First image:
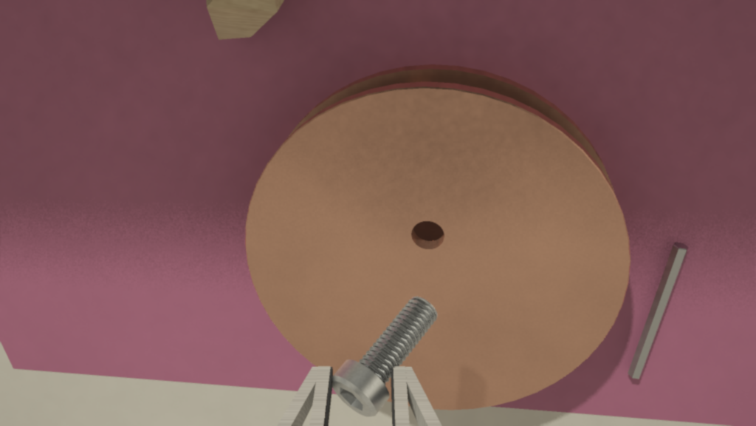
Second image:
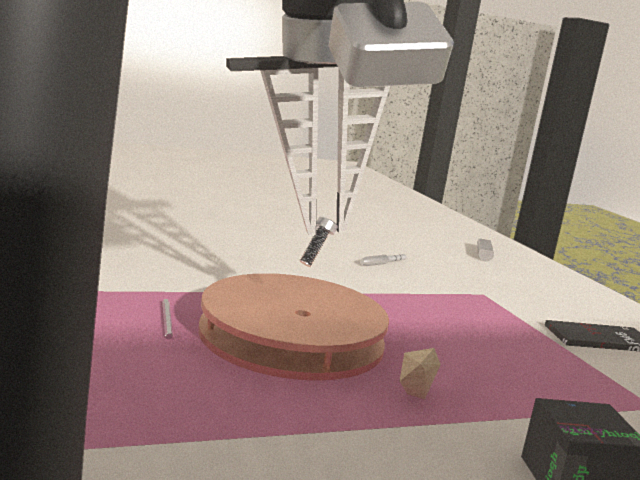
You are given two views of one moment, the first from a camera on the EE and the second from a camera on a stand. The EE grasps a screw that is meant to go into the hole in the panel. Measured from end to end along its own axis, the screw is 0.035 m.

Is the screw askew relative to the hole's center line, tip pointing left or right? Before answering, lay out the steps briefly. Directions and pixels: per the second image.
Tip at [304, 264]
30 mm back along its center line: [325, 227]
If it were straight, that would be at [310, 223]
The difference has a component of 15.1 px right
At about 1.42 px/mm, that's 15.1 / 1.42 = 10.6 mm
Its back end leans asin(10.6 / 30) = 21° that way, so its tip points left
Final answer: Left
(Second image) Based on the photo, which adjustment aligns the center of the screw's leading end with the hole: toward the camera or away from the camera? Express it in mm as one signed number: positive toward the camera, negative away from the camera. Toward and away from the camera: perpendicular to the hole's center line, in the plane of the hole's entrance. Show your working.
The second image: tip at [304, 264], hole at [302, 313]
The first image: tip at [424, 307], hole at [427, 235]
Let g be the gap along the axis, d the offset away from the second image's camera, and s the offset to the right in the second image
s ≈ -3.5 mm
In the second image it looks 34.3 mm out along the axis: 0.93 g + 0.36 d = 34.3
In the first image it looks 21.4 mm out along the axis: 0.52 g + 0.83 d - 0.17 s = 21.4
Solving: g = 35.9 mm, d = 2.6 mm
Final answer: 2.6
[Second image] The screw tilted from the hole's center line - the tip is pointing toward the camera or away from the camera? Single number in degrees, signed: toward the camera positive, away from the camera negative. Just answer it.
26
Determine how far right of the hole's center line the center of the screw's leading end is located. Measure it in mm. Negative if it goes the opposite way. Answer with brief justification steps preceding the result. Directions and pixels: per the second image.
Tip at [304, 264], hole at [302, 313]
Gap along the axis ≈ 35.9 mm
Pushed straight in, it lands at [298, 311]
Its miss has a component of 4.9 px left
Scale that way ≈ 1.4 px/mm
Offset = 4.9 / 1.4 = 3.5 mm
Final answer: -3.5
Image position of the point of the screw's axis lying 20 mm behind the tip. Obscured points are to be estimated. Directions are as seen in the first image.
[385, 356]
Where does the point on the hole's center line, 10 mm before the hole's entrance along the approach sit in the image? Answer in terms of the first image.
[424, 250]
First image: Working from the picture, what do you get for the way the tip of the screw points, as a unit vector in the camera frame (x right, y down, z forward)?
[0.60, -0.61, 0.52]
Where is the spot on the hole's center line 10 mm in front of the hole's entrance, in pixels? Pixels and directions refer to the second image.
[304, 300]
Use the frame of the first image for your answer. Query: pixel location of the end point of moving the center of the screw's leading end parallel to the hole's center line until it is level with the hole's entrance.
[434, 244]
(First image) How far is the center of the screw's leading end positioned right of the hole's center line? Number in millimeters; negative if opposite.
2.9
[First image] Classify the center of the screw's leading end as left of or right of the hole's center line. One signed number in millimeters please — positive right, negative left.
2.9
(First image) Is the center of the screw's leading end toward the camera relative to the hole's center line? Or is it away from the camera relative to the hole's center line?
Away
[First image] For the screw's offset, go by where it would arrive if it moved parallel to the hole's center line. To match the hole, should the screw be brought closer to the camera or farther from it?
Closer
